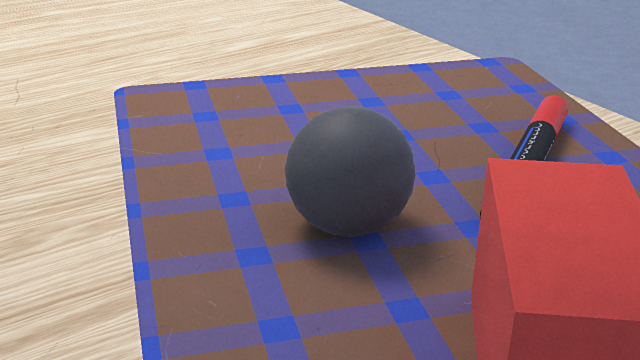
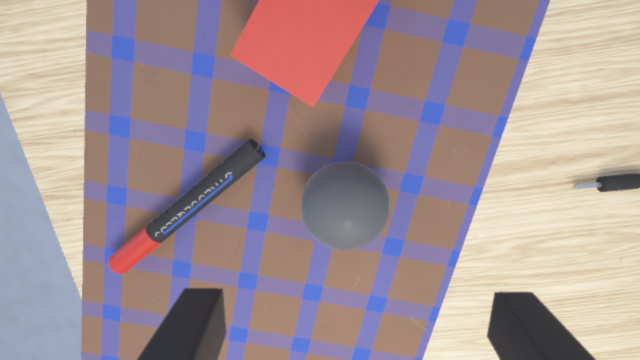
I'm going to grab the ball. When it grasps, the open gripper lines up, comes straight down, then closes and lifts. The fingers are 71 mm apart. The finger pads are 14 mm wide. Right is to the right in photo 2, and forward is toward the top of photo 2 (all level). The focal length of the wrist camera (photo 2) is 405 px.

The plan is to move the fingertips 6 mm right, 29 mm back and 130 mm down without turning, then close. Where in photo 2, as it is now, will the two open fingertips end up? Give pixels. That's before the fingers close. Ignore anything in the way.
(288, 214) and (407, 215)

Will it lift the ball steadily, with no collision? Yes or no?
No
